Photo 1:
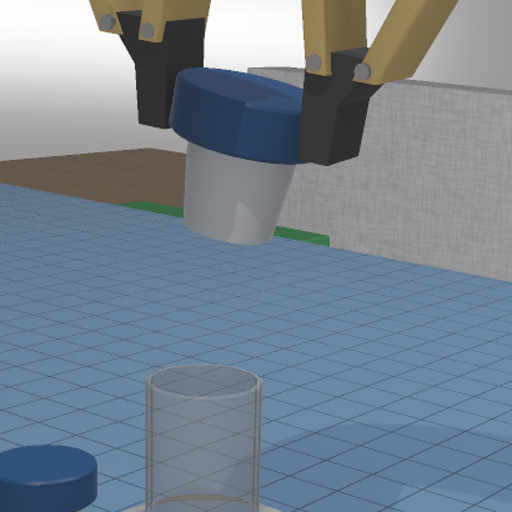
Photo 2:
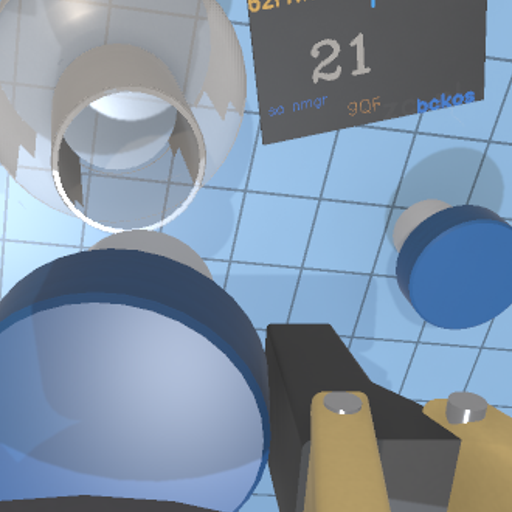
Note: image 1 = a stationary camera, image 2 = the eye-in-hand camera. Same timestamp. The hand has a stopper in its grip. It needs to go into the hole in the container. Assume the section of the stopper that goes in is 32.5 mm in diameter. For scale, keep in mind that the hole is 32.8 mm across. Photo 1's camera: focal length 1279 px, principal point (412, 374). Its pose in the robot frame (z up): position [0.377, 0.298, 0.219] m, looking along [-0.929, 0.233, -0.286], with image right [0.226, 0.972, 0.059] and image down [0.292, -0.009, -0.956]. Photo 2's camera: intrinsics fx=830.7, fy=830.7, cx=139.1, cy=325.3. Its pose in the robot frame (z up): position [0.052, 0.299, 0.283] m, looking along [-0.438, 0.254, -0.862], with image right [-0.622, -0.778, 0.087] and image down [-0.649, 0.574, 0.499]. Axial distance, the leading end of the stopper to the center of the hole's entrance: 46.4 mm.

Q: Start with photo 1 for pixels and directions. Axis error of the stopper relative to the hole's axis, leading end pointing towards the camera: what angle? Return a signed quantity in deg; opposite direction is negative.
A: -7

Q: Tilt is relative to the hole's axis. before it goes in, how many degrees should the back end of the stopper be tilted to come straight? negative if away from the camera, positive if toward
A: -7°

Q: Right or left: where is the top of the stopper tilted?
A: right

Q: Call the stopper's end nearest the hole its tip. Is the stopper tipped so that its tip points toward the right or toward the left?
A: Its tip points toward the left.

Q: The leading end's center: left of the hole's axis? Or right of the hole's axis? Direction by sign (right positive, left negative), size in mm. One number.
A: 6.4

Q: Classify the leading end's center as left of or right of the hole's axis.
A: Right

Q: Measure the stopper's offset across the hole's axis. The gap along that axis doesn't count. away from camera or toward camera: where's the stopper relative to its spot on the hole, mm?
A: away from camera, 7.8 mm

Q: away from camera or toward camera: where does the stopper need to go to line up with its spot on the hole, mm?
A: toward camera, 7.8 mm

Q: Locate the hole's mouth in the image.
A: (204, 380)

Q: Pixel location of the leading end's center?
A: (228, 228)

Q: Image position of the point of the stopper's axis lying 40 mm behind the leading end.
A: (252, 100)

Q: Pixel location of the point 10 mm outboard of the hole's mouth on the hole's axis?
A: (204, 349)

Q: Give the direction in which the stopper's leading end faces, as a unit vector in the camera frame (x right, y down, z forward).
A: [-0.24, 0.90, 0.37]

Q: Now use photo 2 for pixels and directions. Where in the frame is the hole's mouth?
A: (129, 163)

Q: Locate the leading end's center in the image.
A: (143, 297)

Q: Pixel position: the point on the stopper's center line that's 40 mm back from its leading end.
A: (112, 423)

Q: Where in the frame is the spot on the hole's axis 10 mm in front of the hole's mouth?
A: (132, 178)

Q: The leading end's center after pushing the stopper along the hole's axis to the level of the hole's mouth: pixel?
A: (125, 204)

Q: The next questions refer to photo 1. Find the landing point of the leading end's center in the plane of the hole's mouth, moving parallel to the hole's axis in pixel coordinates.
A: (225, 373)
